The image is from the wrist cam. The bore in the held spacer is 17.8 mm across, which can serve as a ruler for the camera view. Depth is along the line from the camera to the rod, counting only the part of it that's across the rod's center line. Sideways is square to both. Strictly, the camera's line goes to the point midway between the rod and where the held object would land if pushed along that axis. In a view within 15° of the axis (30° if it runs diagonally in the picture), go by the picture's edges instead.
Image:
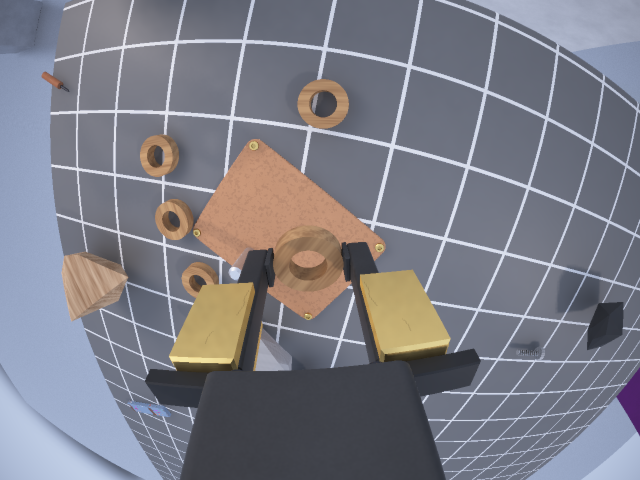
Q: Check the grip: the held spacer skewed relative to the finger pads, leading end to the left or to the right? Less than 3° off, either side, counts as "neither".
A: neither

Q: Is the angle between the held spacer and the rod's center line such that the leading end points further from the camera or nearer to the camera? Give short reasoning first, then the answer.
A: Leading end at (308, 253)
10 mm back along its center line: (308, 266)
If it were straight, that would be at (305, 262)
The difference has a component of 1.9 px further from the camera
At about 1.93 px/mm, that's 1.9 / 1.93 = 1.0 mm
Its tail end leans asin(1.0 / 10) = 6° that way, so its leading end points nearer to the camera
Final answer: Nearer

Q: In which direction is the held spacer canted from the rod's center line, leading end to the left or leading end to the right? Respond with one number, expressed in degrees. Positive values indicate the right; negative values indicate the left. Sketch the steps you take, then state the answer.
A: Leading end at (308, 253)
10 mm back along its center line: (308, 266)
If it were straight, that would be at (305, 262)
The difference has a component of 4.6 px to the right
At about 2.17 px/mm, that's 4.6 / 2.17 = 2.1 mm
Its tail end leans asin(2.1 / 10) = 12° that way, so its leading end points to the left
Final answer: -12

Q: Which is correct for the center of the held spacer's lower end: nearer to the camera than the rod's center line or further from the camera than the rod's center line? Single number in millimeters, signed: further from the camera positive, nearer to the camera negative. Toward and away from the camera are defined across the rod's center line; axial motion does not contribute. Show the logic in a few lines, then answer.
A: Leading end at (308, 253), rod at (234, 275)
Gap along the axis ≈ 34.2 mm
Pushed straight on, it lands at (316, 228)
Its miss has a component of 81.0 px nearer to the camera
Scale that way ≈ 1.38 px/mm
Offset = 81.0 / 1.38 = 58.7 mm
Final answer: -58.7
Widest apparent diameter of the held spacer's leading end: 66 px
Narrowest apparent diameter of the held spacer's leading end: 53 px
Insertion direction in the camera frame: [0.10, -0.39, 0.92]
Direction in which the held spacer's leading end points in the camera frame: [-0.04, -0.56, 0.83]
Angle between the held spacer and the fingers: 8°
